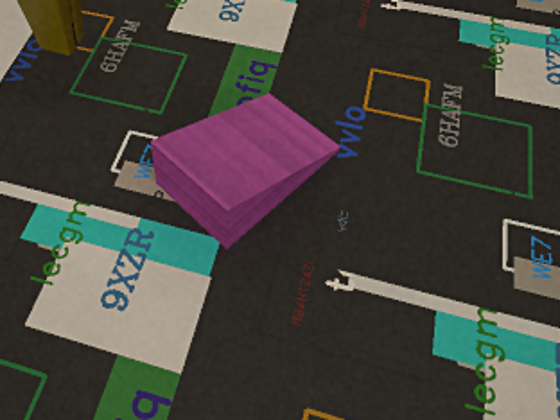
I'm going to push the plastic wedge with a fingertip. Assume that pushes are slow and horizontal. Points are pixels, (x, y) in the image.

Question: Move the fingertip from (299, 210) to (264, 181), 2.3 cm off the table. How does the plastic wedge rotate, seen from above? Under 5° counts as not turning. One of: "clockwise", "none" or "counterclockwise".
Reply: none
